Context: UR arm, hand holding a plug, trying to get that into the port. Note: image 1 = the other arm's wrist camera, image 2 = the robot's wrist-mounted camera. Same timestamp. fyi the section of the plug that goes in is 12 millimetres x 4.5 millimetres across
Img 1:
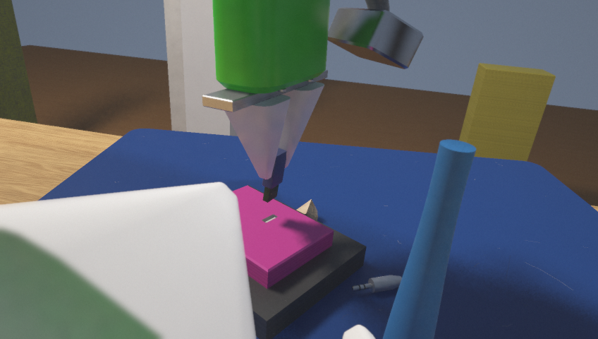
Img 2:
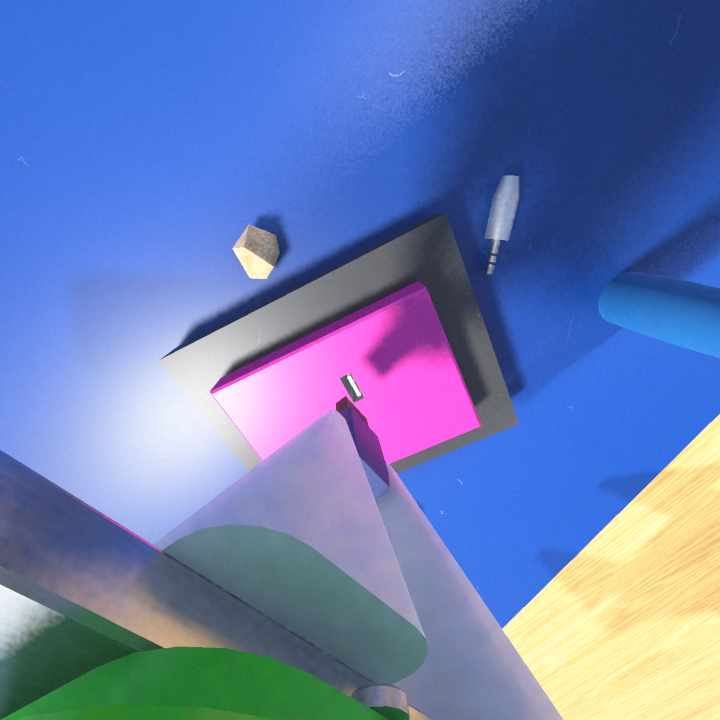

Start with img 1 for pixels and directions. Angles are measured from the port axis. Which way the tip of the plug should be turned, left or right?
It should be turned to the right.
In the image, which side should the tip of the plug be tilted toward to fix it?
Right
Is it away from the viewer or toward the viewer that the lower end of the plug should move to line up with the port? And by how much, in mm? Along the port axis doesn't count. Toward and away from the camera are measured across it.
0 mm
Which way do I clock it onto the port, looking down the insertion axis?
Clockwise
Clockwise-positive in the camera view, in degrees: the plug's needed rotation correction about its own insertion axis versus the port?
12°
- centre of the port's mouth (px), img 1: (269, 218)
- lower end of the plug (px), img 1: (269, 198)
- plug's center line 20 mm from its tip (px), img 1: (273, 173)
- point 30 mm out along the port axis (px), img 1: (271, 181)
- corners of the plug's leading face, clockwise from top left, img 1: (262, 200), (271, 194), (276, 196), (267, 202)
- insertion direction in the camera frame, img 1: [-0.07, 0.91, 0.42]
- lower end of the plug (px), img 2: (351, 411)
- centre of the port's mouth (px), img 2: (352, 388)
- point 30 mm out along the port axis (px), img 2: (354, 434)
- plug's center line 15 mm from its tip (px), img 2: (355, 434)
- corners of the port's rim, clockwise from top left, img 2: (339, 378), (350, 372), (364, 398), (353, 402)
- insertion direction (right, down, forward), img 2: [-0.04, -0.39, 0.92]
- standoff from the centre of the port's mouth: 16 mm
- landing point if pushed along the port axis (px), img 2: (350, 389)
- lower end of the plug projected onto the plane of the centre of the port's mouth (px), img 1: (268, 218)
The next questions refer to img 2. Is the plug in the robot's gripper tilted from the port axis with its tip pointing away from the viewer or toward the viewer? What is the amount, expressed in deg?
5 degrees away
